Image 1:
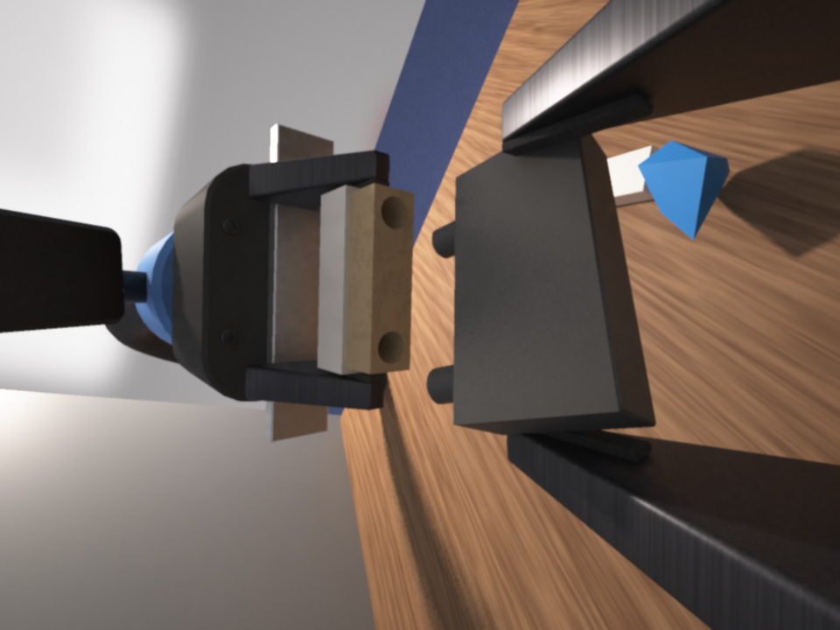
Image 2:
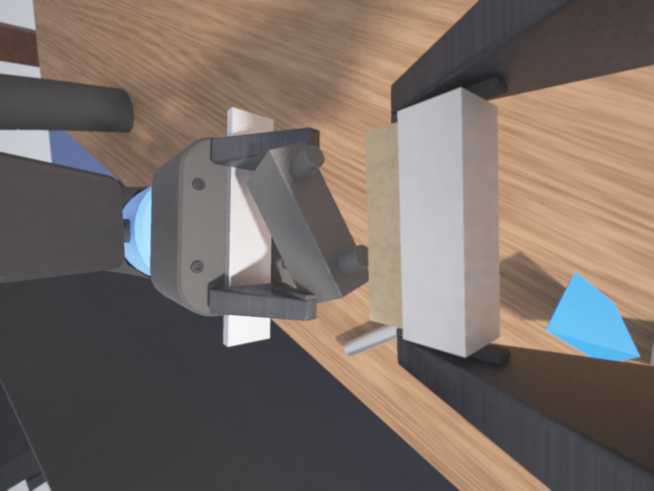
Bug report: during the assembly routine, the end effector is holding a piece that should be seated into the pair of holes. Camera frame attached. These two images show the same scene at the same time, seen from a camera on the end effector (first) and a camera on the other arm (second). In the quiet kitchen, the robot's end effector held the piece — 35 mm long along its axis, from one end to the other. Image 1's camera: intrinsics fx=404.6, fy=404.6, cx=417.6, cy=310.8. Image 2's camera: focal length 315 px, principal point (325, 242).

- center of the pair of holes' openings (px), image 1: (393, 280)
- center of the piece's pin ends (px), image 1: (438, 310)
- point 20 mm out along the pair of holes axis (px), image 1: (451, 277)
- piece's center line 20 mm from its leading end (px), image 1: (523, 282)
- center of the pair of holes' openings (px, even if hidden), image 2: (383, 227)
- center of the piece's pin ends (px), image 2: (339, 205)
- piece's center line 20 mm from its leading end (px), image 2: (308, 226)
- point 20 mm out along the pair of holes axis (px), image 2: (331, 229)
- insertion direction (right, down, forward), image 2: [0.64, 0.01, -0.77]
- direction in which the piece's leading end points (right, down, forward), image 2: [0.49, -0.25, -0.84]
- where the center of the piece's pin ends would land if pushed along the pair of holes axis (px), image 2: (383, 200)
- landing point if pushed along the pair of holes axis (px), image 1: (392, 308)
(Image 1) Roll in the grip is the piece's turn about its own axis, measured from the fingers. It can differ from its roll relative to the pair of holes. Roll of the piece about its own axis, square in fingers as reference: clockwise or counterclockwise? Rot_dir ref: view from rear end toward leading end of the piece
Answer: clockwise
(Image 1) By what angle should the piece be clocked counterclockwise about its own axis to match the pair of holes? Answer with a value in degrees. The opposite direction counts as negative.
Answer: 17.5
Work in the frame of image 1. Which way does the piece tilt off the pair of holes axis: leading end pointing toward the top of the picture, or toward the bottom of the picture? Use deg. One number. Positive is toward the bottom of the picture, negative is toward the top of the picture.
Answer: 15.3
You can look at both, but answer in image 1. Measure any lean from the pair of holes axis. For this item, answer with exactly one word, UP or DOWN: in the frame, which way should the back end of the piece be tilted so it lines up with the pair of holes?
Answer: DOWN
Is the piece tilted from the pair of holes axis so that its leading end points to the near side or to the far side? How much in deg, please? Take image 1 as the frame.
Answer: 9.2 deg to the near side
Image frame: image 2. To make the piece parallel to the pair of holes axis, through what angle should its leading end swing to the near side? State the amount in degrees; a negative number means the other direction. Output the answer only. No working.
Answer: -7.6
